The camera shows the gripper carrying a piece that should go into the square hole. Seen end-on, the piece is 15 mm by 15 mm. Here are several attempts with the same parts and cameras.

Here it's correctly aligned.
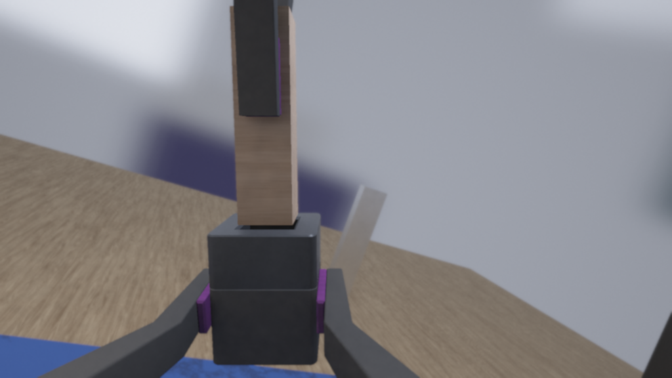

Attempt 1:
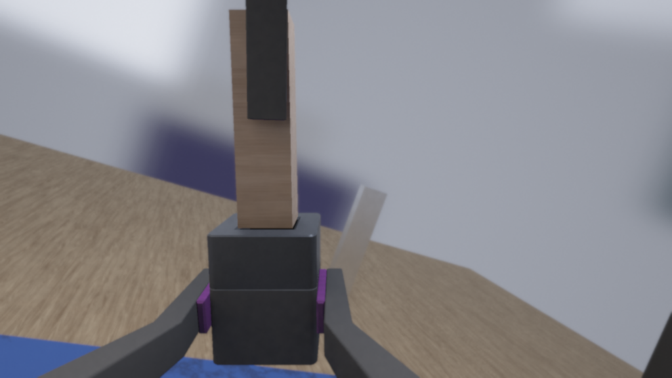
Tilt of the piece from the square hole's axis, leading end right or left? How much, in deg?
0 deg
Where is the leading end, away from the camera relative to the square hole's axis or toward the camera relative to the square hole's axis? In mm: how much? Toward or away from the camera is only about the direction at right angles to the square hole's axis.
0 mm
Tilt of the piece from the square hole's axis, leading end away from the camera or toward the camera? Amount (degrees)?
0 deg
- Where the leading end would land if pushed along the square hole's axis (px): [269, 222]
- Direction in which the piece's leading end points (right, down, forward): [0.00, 0.99, 0.14]

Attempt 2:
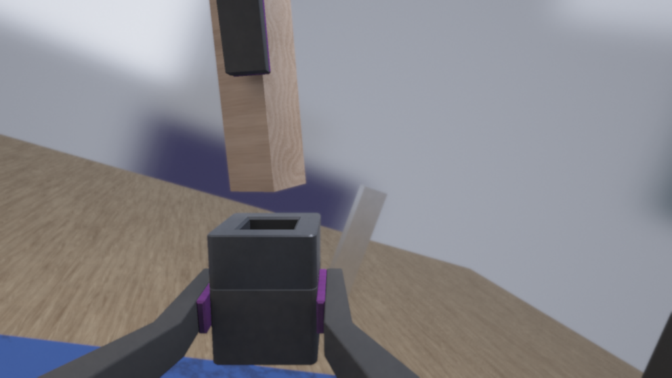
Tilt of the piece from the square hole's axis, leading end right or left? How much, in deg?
Right, 4 deg
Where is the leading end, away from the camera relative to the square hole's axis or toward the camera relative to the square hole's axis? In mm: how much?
Toward, 3 mm
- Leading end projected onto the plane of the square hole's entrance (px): [270, 224]
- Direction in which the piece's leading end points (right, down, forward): [0.07, 0.99, 0.14]

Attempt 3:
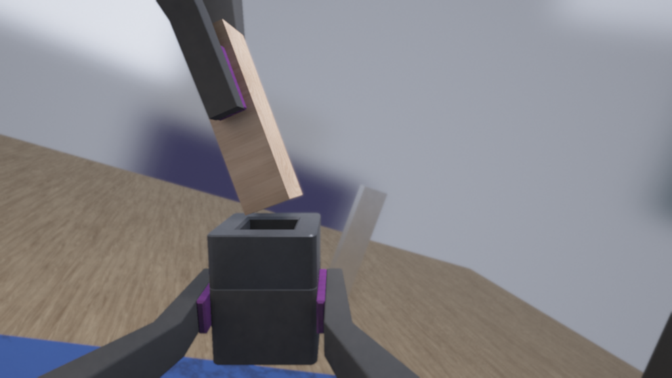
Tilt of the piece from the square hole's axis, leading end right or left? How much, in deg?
Right, 19 deg
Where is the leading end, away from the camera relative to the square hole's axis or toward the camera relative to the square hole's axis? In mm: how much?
Away, 10 mm
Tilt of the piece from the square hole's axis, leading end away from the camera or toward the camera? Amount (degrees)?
Toward, 11 deg
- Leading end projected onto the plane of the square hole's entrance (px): [275, 215]
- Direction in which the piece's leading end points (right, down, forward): [0.35, 0.94, 0.00]

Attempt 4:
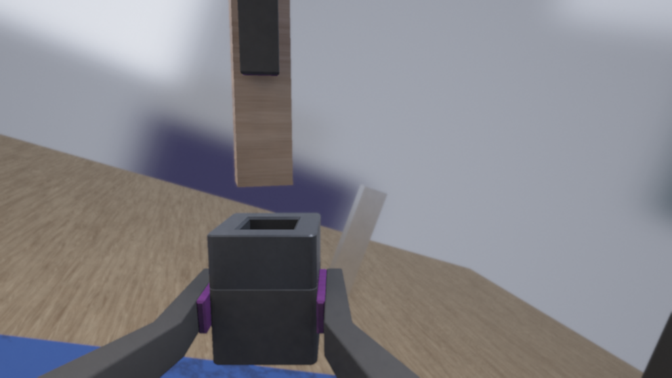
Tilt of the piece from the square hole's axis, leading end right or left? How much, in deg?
0 deg
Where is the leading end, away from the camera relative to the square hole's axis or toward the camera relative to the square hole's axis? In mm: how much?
Away, 2 mm
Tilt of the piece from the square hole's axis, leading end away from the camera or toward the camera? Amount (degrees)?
0 deg
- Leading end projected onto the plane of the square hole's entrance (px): [263, 221]
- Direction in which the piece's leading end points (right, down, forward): [0.00, 0.99, 0.14]

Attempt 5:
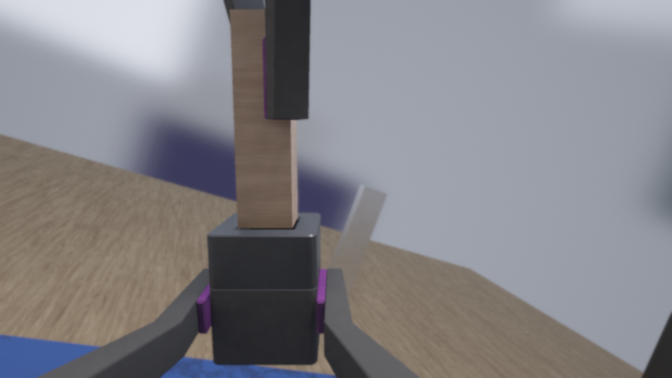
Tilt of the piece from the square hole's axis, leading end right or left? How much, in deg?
0 deg
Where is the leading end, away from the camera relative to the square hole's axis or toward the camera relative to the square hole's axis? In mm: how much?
0 mm
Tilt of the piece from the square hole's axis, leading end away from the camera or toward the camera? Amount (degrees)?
0 deg
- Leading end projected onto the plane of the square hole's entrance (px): [269, 222]
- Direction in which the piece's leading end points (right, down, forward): [0.00, 0.99, 0.14]

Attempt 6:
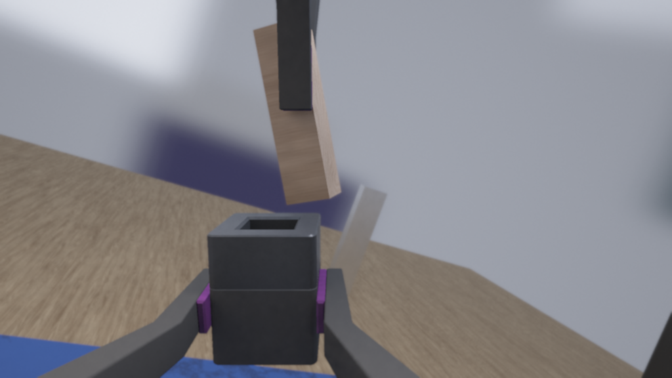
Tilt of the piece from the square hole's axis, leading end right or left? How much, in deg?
Right, 10 deg
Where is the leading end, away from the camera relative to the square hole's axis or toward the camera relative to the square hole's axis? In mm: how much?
Away, 18 mm
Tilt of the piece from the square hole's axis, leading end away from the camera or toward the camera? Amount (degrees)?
Toward, 4 deg
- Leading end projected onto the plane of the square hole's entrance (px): [315, 209]
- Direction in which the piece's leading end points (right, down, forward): [0.18, 0.98, 0.09]

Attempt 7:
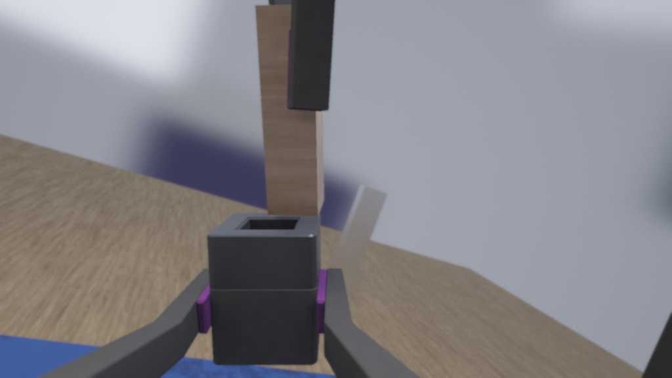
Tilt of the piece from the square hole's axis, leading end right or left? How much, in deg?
Right, 1 deg
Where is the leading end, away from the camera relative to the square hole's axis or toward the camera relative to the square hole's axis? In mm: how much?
Away, 7 mm
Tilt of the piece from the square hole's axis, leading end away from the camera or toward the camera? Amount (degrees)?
Away, 9 deg
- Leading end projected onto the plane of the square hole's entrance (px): [297, 216]
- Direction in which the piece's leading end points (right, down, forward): [0.00, 0.96, 0.29]
